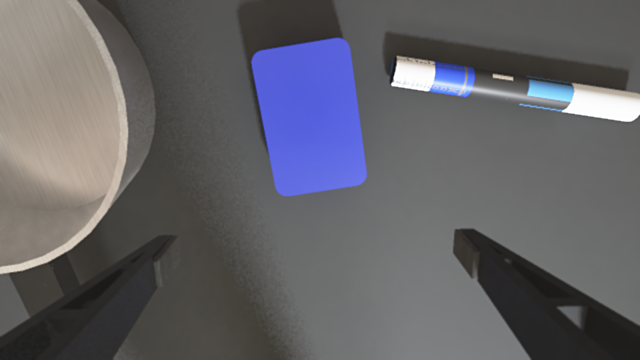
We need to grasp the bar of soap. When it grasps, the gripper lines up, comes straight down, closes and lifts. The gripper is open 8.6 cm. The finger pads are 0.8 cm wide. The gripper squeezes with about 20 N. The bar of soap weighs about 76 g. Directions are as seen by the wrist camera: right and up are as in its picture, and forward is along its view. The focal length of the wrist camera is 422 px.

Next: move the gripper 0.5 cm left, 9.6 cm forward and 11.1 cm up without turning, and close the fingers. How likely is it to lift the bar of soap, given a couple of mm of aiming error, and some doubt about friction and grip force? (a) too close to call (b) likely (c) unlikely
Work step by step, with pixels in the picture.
Open fingertips: (229, 14) and (388, 11)
Their height above the table: 0.6 cm
Way in: clear.
Between the pads: nothing. They close 1.0 cm to the side of it.
Answer: c

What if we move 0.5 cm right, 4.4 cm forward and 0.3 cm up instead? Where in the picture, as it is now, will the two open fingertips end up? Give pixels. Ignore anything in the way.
(228, 222) and (432, 218)

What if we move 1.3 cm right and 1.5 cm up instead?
(220, 197) and (493, 191)

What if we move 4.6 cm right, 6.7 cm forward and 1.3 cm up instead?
(323, 197) and (504, 193)

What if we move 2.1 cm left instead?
(112, 247) and (386, 240)

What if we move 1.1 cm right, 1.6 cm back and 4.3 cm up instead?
(198, 99) and (510, 93)

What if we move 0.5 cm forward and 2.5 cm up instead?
(184, 167) and (448, 161)

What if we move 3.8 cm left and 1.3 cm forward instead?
(83, 240) and (332, 235)
